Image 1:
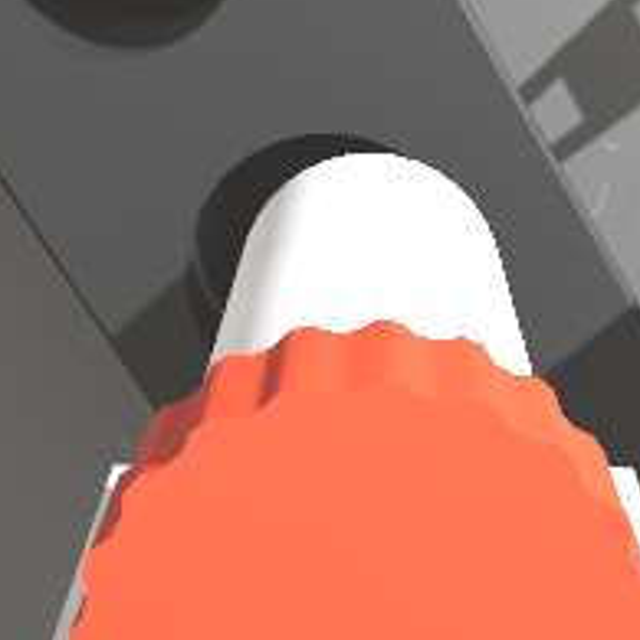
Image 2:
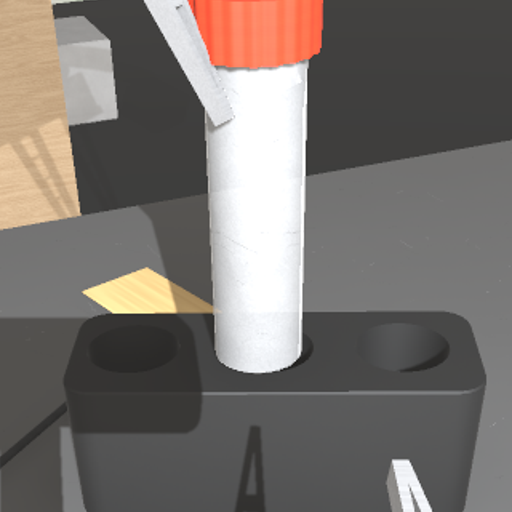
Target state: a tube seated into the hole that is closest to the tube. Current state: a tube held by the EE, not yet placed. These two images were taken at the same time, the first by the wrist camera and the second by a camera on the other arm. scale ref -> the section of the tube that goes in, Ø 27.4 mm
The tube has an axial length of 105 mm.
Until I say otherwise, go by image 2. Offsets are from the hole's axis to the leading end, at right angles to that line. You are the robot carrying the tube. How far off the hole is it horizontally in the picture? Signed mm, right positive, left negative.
-2.7 mm
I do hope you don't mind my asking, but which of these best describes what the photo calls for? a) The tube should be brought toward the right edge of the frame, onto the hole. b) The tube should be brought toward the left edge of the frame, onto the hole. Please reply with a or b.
a
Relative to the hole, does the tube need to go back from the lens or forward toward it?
Back from the lens, 3.5 mm.
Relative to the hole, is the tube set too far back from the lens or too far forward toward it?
Too far forward toward the lens, 3.5 mm.
